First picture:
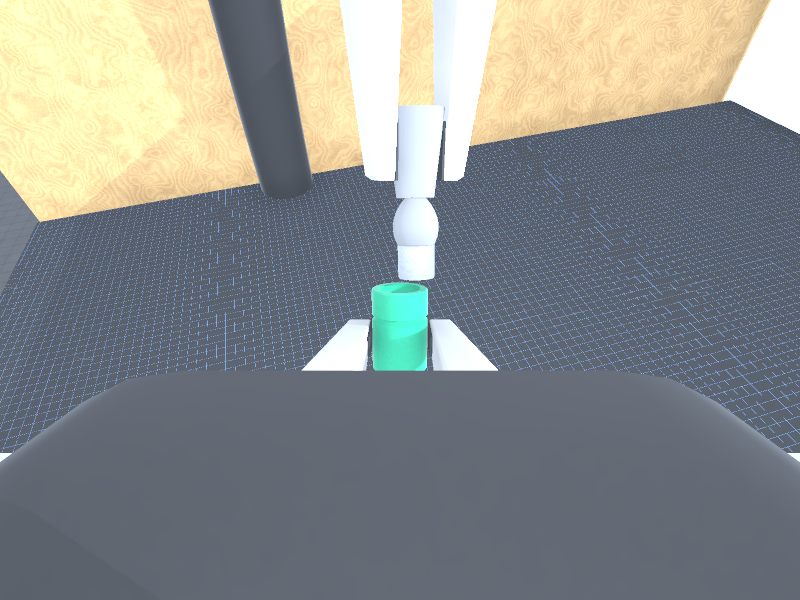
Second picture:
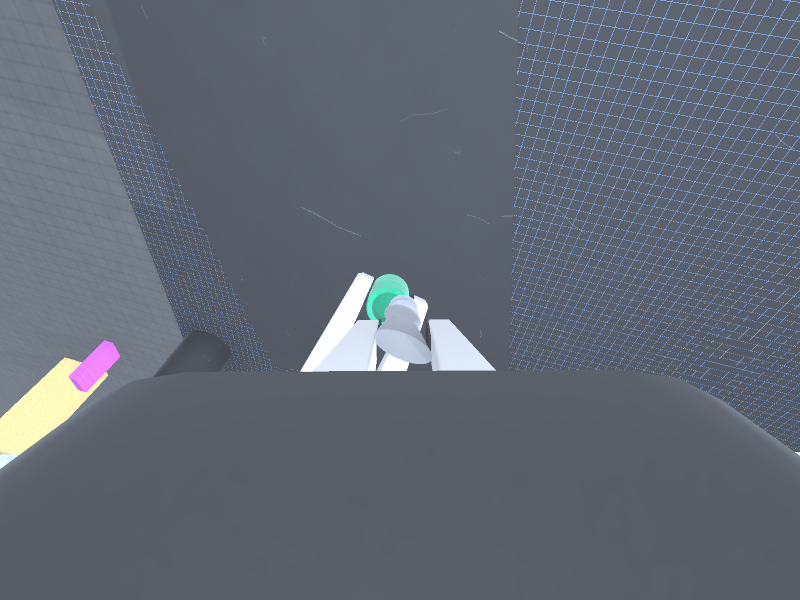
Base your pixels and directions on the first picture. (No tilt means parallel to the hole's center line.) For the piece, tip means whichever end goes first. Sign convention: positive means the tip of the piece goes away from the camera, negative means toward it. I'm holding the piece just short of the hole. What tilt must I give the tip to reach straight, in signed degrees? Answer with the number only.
3
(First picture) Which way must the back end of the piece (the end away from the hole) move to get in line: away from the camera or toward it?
Toward it
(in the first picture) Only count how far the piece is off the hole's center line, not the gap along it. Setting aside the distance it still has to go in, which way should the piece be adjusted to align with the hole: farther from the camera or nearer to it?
Nearer
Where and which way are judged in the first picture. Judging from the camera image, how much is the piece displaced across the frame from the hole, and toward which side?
4 mm toward the right
